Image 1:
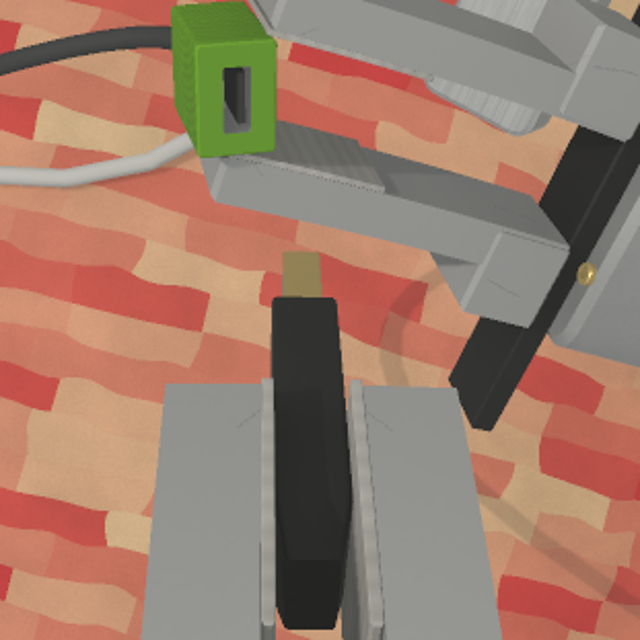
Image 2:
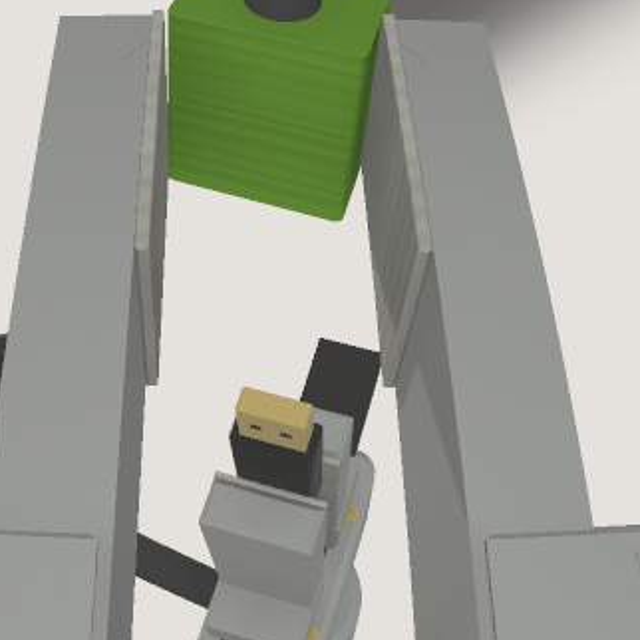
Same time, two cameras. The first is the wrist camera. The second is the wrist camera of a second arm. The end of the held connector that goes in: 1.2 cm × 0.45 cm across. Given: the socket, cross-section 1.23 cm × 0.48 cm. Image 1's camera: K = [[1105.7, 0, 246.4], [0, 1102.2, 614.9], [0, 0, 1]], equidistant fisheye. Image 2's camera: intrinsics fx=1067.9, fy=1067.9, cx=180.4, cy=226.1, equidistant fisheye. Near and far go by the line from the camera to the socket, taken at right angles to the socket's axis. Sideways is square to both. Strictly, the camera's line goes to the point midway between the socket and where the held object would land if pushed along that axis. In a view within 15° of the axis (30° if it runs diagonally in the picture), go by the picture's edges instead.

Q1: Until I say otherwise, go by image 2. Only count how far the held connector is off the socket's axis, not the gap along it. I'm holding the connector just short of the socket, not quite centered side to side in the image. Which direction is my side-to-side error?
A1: Rightward.
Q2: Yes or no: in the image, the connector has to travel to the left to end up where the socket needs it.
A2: Yes
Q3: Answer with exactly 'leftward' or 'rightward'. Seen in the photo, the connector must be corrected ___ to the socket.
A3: leftward
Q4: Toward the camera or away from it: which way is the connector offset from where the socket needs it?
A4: Away
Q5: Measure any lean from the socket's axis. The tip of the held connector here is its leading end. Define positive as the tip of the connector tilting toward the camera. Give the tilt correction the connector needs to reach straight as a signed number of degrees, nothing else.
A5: -13
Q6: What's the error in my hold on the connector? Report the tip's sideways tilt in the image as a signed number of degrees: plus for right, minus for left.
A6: -5°
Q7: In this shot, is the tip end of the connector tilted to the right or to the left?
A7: It's tilted to the left.
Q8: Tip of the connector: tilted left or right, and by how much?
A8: Left by 5°
